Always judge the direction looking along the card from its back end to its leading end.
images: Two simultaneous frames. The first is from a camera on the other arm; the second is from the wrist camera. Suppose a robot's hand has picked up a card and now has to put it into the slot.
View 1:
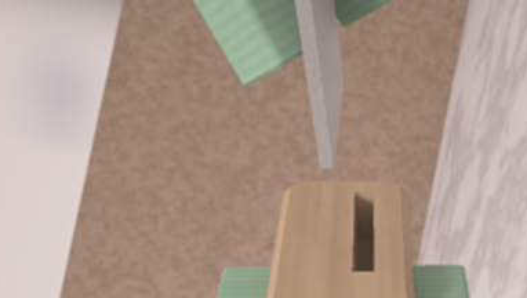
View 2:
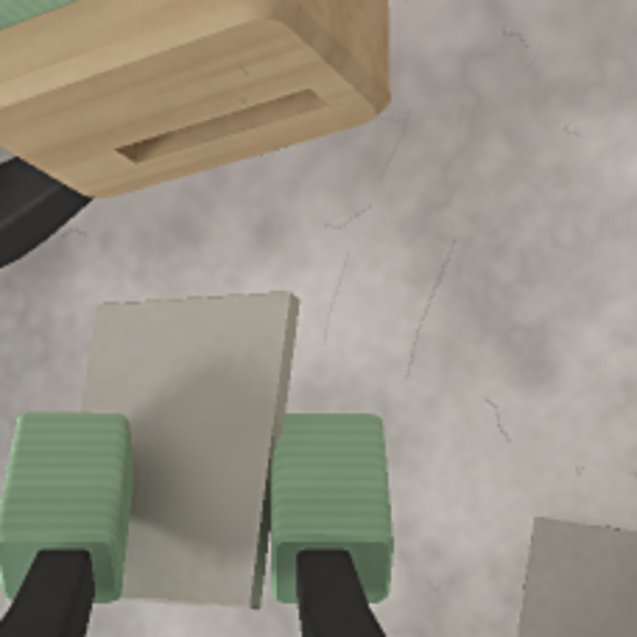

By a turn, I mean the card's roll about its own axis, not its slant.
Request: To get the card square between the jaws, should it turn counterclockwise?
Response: no
